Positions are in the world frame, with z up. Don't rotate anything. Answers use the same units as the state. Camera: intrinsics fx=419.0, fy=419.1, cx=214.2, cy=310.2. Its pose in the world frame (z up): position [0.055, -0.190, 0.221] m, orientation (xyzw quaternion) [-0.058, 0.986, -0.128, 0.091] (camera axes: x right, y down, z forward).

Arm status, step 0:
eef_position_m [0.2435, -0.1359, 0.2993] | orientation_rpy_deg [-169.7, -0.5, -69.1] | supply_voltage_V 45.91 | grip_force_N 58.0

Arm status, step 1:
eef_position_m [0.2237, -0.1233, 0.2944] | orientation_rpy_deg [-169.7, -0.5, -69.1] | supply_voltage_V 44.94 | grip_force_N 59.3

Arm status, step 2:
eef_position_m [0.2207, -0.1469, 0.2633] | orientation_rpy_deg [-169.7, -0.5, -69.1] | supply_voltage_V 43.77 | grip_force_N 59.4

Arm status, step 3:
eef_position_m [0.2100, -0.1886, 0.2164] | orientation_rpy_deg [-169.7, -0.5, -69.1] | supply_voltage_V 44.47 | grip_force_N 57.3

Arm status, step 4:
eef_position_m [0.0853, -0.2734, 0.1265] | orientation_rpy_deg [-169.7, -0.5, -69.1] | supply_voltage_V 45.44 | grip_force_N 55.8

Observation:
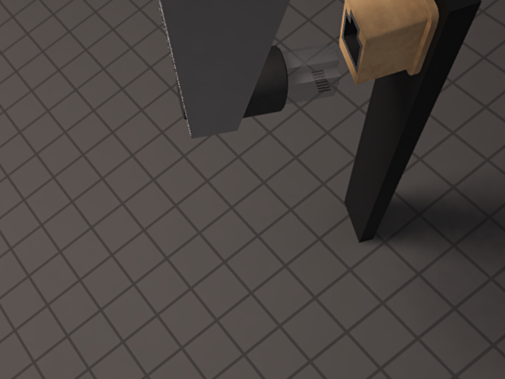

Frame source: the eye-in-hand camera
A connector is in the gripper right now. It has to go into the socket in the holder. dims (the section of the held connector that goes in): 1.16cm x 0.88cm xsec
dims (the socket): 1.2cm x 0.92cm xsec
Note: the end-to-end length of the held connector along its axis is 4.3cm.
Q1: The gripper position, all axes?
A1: [0.0853, -0.2734, 0.1265]

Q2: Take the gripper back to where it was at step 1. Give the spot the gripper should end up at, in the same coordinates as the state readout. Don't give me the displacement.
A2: [0.2237, -0.1233, 0.2944]

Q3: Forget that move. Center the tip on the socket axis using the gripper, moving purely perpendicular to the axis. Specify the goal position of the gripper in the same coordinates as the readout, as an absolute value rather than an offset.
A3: [0.0885, -0.2816, 0.1248]
